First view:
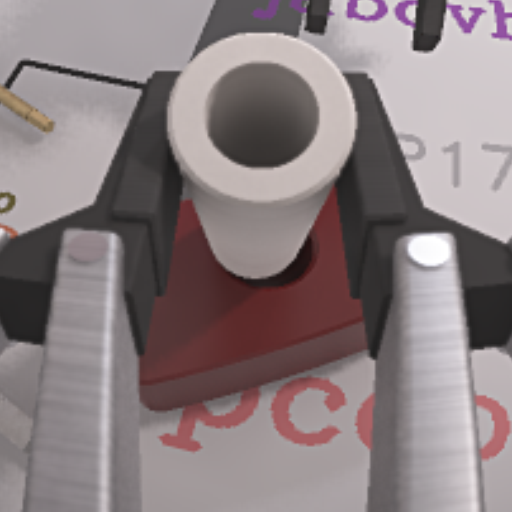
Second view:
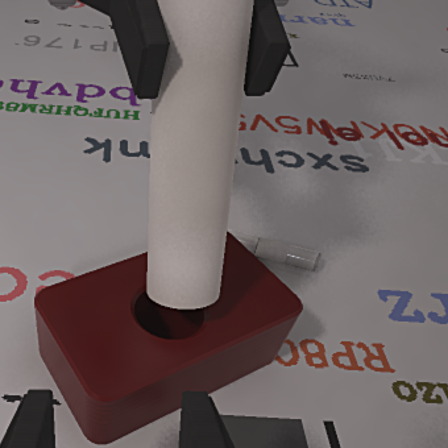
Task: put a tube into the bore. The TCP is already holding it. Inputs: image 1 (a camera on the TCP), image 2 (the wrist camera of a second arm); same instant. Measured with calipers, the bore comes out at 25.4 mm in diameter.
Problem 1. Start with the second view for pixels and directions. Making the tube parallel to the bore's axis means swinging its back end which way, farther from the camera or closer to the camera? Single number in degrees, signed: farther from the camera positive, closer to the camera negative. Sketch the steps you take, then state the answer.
If it were straight, the tube would be seen about 45° from end-on
It's seen about 63° from end-on
Its back end leans 63 - 45 = 18° farther from the camera, so its bottom points closer to the camera
Answer: -18

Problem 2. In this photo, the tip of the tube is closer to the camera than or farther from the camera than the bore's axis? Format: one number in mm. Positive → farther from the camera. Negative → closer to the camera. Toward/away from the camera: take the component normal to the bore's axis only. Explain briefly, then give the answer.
The second view: bottom at x=182, y=291, bore at x=169, y=308
The first view: bottom at x=255, y=233, bore at x=267, y=245
Let g be the gap along the axis, d the offset away from the second view's camera, and s the offset to the right in the second view
s ≈ 2.9 mm
In the second view it looks 6.8 mm out along the axis: 0.67 g + 0.74 d - 0.01 s = 6.8
In the first view it looks 3.2 mm out along the axis: 0.47 g - 0.81 d + 0.35 s = 3.2
Solving: g = 8.0 mm, d = 2.0 mm
Answer: 2.0

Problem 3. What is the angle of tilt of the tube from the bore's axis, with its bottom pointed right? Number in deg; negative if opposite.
9

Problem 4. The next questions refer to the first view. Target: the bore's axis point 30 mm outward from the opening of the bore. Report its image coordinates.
x=270, y=187

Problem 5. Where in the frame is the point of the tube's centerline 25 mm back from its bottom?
x=256, y=215

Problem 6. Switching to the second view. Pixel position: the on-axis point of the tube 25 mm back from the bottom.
x=187, y=221

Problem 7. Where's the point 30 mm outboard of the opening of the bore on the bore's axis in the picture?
x=184, y=244

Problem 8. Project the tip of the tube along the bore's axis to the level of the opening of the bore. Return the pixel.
x=178, y=306

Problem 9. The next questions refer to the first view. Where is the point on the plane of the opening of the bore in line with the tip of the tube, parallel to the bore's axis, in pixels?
x=255, y=247

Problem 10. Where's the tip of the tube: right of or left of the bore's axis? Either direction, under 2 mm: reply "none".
Left
